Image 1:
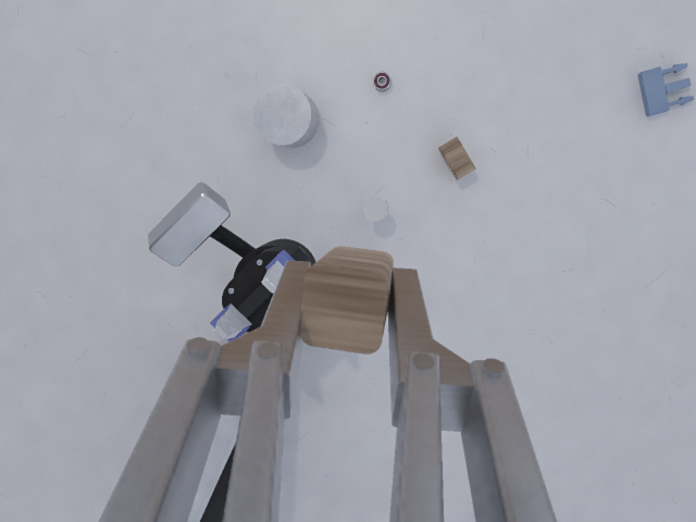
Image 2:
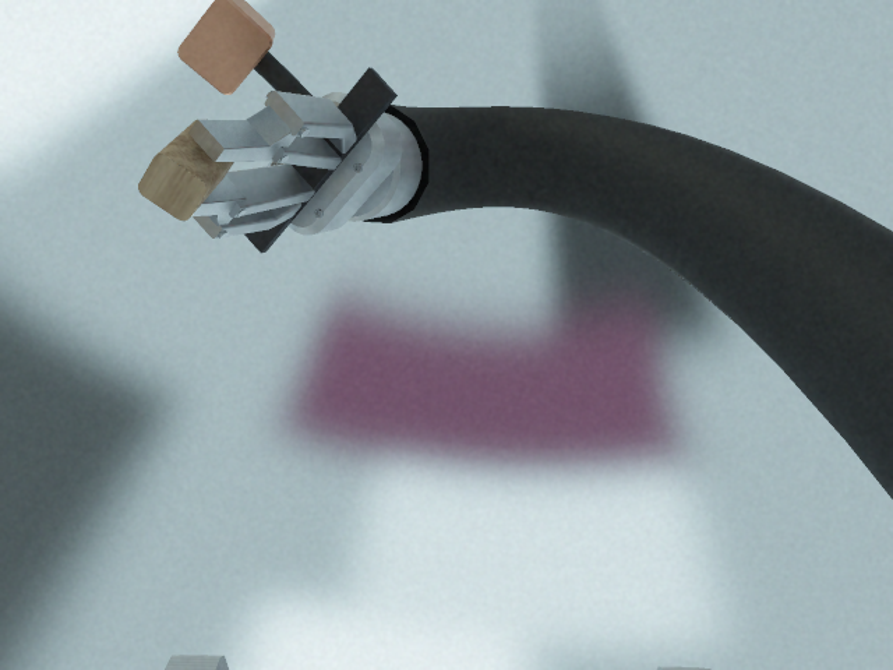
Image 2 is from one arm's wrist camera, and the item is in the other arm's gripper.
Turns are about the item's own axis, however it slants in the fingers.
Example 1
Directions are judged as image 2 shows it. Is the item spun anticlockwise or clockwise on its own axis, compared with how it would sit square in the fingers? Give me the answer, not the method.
Anticlockwise
